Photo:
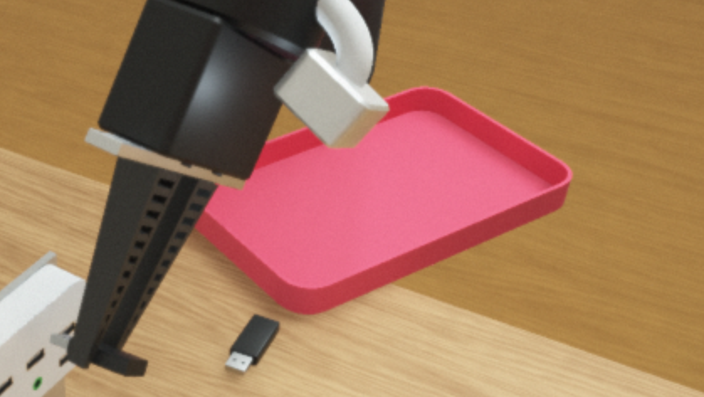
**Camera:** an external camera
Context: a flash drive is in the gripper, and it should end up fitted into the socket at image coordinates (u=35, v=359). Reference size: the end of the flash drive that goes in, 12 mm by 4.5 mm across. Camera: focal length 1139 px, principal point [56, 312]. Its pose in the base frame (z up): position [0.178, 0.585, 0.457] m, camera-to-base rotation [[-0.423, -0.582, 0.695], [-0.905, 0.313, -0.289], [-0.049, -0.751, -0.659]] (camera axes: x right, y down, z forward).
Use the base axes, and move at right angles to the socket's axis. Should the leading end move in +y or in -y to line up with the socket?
+y
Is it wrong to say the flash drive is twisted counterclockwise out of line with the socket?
Yes
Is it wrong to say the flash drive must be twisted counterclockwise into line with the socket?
No
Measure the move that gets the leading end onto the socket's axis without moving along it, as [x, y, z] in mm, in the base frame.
[-2.4, 4.9, -15.0]
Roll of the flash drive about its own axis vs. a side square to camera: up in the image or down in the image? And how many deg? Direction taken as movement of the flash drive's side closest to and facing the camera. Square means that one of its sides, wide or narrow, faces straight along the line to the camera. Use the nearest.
Can't tell exactly from this view: probably between 2° down and 33° down. A closer look or another angle would help.
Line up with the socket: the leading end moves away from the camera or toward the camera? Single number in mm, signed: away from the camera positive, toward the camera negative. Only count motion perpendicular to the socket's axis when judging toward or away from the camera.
8.4
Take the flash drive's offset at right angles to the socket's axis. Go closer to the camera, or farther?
Farther.
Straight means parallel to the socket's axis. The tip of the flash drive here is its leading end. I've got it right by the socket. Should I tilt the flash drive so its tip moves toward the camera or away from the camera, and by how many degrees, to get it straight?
Tip toward the camera, 6°
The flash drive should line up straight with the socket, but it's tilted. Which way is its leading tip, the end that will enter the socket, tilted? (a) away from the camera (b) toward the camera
a
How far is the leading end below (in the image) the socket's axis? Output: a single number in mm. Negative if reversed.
-13.6
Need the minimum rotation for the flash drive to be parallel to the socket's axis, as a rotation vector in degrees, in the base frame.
[3, -7, 0]
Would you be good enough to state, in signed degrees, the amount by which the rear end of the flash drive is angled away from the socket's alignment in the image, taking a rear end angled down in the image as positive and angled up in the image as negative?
-5°
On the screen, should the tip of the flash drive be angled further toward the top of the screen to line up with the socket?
Yes
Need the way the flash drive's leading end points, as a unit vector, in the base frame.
[0.89, 0.44, -0.13]
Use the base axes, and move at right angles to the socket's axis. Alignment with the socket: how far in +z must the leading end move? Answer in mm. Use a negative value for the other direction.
-15.0
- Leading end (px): [57, 338]
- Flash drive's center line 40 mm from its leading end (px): [126, 364]
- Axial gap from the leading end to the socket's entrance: 10.0 mm
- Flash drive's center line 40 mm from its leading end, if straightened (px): [127, 373]
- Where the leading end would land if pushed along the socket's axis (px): [40, 329]
